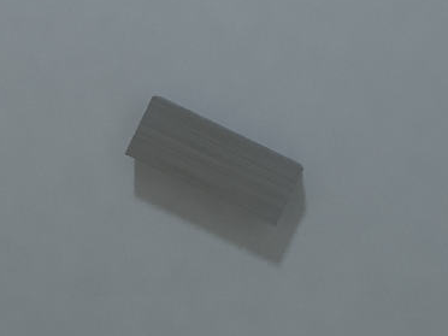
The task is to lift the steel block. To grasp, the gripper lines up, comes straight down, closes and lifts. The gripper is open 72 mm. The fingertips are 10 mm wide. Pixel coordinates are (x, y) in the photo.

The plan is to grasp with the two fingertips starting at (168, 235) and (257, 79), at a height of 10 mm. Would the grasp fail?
No
